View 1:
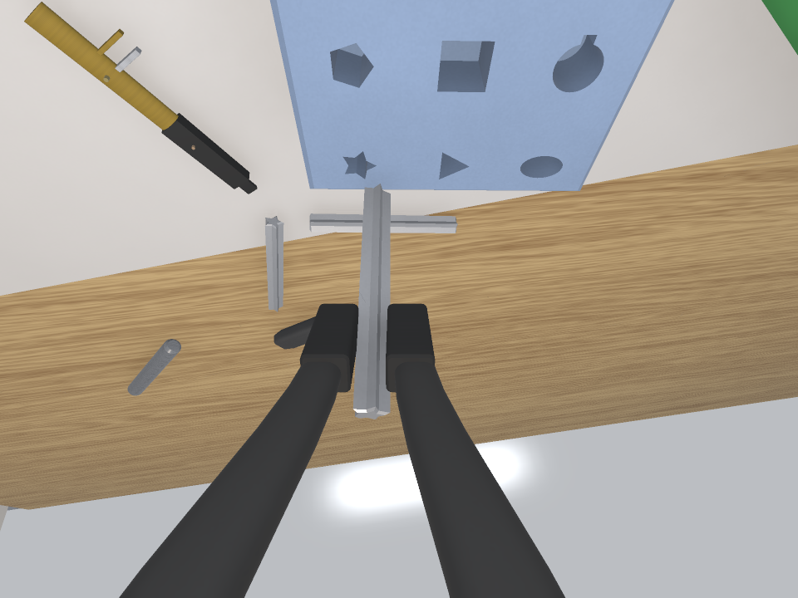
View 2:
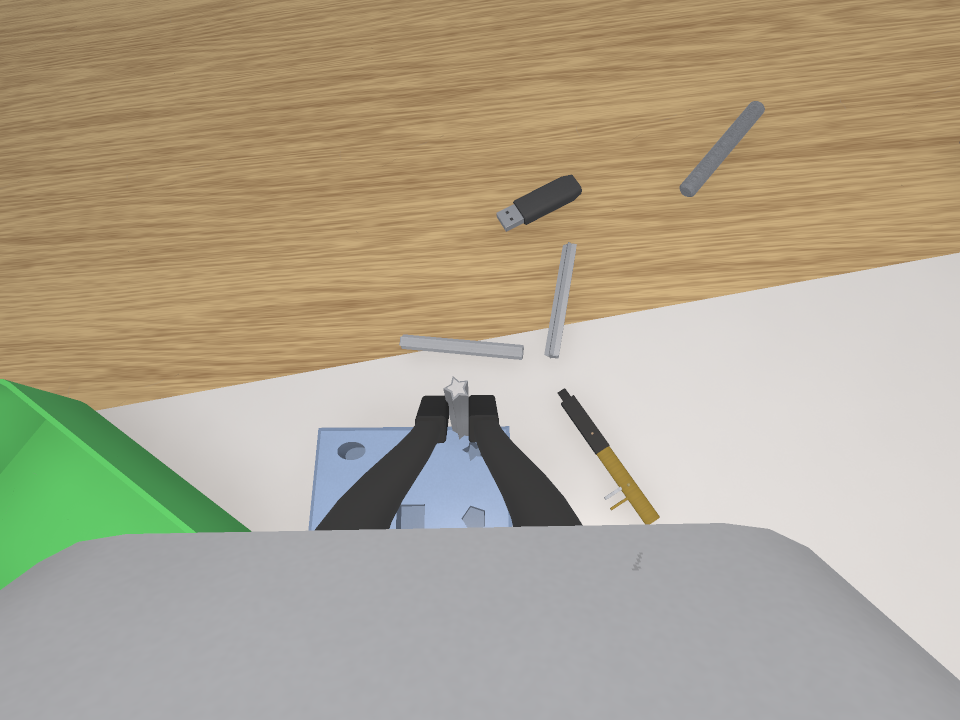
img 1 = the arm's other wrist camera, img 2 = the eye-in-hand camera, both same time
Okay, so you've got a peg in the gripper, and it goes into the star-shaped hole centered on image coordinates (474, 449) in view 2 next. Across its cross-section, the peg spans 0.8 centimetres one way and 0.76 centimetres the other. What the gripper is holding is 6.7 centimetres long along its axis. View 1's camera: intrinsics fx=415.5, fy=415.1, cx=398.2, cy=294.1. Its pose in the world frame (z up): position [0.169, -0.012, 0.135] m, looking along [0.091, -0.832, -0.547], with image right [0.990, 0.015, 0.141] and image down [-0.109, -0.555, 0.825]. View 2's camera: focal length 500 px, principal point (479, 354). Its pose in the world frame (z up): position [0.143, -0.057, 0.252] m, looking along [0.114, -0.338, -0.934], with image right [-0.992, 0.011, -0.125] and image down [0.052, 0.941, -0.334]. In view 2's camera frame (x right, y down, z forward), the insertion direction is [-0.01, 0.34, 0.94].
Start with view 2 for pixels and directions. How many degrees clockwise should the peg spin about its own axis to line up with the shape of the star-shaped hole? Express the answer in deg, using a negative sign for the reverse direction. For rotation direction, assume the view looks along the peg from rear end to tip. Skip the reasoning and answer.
0.4

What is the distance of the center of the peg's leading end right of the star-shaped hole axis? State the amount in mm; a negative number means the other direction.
-5

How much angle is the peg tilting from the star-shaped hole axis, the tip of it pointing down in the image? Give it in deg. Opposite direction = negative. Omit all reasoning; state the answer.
0.1

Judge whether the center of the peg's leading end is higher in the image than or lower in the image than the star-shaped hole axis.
Higher
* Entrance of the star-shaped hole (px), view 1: (358, 165)
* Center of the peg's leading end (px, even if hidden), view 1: (376, 192)
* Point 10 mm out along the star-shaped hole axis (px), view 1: (356, 189)
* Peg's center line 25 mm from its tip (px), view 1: (374, 257)
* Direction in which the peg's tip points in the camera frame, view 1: [-0.01, -0.83, 0.55]
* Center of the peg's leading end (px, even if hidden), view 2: (462, 430)
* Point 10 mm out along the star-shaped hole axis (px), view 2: (474, 445)
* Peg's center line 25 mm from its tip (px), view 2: (460, 418)
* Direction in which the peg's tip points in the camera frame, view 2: [-0.01, 0.34, 0.94]
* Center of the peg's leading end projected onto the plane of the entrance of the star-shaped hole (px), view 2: (462, 431)
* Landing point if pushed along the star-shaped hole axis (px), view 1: (376, 186)

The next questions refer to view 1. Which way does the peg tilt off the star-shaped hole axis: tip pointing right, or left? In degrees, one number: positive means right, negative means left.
-0.2
